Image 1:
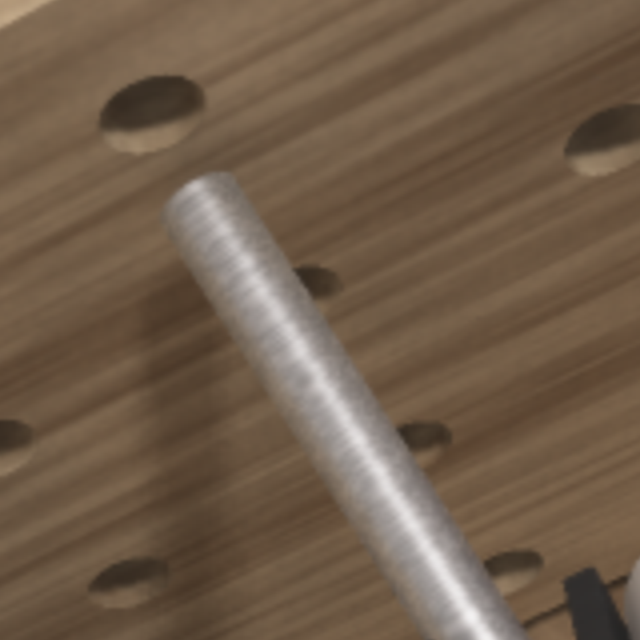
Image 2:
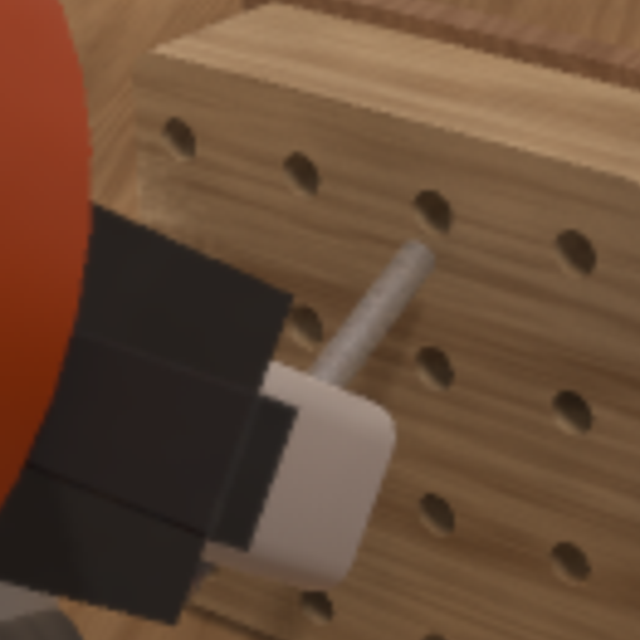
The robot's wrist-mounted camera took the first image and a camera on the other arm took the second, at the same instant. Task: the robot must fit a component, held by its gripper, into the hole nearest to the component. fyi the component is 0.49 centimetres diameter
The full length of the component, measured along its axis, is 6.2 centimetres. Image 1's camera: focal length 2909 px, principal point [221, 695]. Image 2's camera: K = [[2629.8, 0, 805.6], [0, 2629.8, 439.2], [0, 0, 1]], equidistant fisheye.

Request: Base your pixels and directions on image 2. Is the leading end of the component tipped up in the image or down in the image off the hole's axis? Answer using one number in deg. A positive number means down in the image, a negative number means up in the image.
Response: -19
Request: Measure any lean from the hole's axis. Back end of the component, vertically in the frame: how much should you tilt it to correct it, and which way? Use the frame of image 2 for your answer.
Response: 19°, up
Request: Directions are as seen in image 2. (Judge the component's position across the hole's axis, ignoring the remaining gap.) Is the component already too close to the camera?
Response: No
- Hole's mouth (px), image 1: [152, 114]
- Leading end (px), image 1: [196, 199]
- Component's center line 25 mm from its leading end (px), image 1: [425, 559]
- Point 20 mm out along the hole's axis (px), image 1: [251, 398]
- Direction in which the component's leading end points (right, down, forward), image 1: [-0.50, -0.83, 0.25]
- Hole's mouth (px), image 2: [432, 213]
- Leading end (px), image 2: [418, 257]
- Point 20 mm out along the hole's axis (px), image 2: [331, 265]
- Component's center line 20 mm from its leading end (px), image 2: [343, 356]
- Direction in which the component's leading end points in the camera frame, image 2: [0.35, -0.65, 0.68]
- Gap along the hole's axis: 3 mm
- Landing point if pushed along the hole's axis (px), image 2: [431, 250]
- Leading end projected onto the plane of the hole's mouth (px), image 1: [184, 164]
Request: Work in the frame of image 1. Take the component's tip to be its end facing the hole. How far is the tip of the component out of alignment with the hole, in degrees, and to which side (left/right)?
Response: 12 degrees, left
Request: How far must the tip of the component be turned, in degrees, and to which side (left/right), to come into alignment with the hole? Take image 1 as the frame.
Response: 12 degrees, right
